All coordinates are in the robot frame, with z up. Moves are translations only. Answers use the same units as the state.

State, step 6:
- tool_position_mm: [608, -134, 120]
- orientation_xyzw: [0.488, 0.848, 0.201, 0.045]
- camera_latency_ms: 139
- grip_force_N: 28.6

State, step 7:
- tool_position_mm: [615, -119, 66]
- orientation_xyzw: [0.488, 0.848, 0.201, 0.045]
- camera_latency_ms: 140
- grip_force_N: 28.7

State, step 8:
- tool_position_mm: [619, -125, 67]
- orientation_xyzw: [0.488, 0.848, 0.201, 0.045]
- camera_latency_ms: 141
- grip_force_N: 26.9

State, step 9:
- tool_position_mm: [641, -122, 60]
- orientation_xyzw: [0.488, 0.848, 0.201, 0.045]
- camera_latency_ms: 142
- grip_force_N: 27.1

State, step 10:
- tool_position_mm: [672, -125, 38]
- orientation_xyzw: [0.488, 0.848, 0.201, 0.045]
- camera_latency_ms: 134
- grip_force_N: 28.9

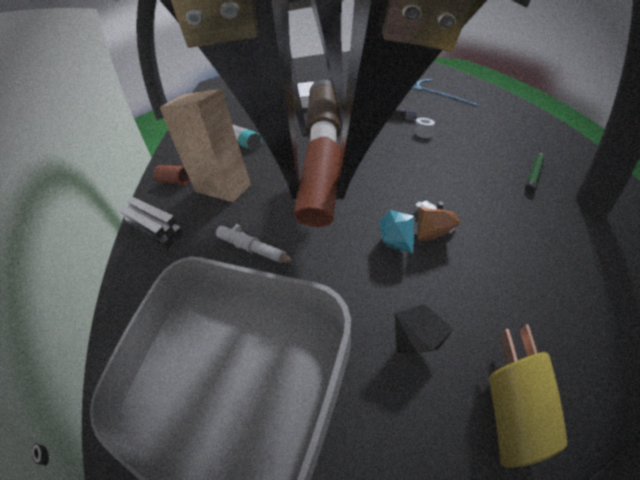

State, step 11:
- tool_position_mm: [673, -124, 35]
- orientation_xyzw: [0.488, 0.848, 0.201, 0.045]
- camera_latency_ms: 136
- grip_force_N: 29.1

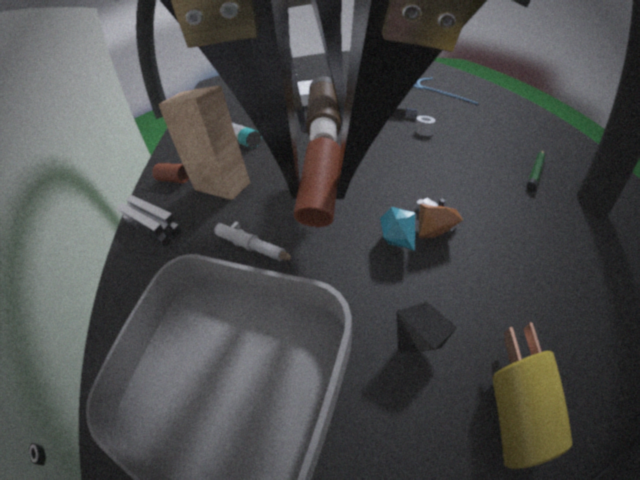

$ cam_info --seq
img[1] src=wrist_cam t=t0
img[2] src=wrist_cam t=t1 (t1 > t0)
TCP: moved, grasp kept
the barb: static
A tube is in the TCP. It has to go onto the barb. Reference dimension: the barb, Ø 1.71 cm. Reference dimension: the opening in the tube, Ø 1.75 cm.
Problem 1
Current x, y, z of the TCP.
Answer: [673, -124, 35]
